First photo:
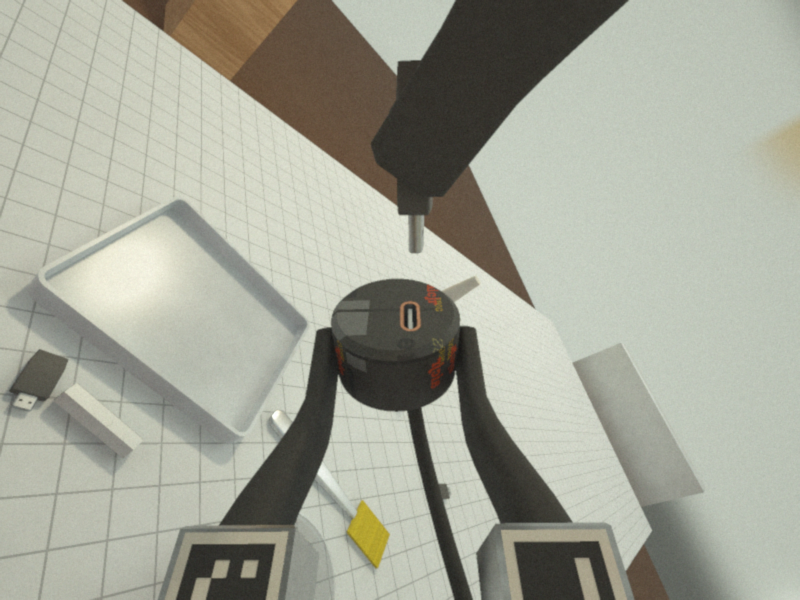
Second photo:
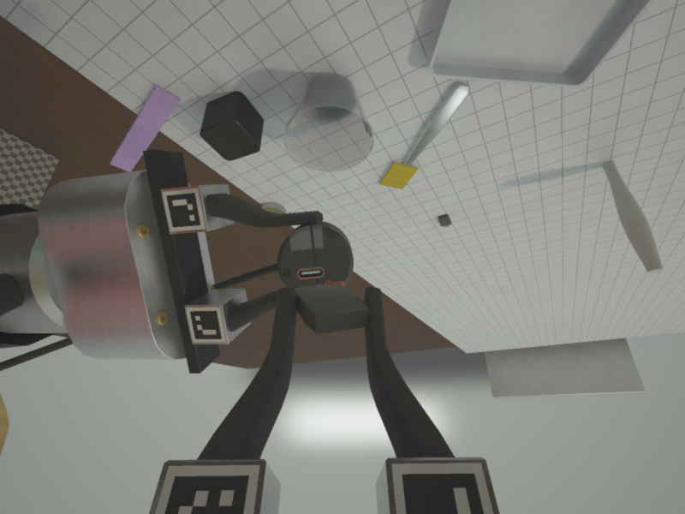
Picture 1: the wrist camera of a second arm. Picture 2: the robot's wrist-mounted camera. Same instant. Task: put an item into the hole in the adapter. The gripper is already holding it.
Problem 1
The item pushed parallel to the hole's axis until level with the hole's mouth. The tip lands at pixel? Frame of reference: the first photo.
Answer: [416, 312]
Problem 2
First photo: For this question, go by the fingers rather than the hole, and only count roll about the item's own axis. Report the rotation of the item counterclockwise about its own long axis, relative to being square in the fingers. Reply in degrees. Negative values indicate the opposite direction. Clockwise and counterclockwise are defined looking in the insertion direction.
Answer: 0
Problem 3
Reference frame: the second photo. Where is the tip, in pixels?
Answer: [311, 288]
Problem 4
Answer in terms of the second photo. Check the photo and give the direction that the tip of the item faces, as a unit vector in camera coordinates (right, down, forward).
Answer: [-0.33, -0.17, 0.93]
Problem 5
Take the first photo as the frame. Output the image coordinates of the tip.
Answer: [416, 249]
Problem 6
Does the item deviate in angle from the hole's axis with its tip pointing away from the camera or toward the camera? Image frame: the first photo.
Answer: Toward
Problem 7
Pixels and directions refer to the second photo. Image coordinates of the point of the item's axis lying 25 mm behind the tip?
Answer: [336, 314]
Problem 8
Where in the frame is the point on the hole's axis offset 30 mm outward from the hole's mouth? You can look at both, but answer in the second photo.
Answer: [302, 301]
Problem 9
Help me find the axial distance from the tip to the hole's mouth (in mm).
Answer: 14.9 mm
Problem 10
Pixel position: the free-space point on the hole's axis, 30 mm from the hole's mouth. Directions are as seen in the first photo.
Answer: [409, 171]
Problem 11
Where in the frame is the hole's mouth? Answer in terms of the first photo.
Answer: [410, 315]
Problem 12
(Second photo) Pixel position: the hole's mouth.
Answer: [310, 273]
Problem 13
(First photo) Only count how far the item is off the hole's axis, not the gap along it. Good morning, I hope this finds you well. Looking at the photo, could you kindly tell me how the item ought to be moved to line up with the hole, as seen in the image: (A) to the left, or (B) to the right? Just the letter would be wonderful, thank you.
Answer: A
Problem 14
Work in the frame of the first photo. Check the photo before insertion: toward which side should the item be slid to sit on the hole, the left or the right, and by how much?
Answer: The left, 1.2 mm
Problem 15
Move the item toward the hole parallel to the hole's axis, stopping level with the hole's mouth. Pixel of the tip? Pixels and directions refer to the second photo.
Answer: [314, 276]
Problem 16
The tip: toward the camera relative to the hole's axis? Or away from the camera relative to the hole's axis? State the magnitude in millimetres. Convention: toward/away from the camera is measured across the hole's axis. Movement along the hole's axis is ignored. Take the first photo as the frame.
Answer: Away, 1.2 mm
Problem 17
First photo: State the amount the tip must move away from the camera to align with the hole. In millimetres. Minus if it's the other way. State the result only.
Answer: -1.2
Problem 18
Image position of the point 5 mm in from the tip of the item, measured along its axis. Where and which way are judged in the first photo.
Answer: [416, 222]
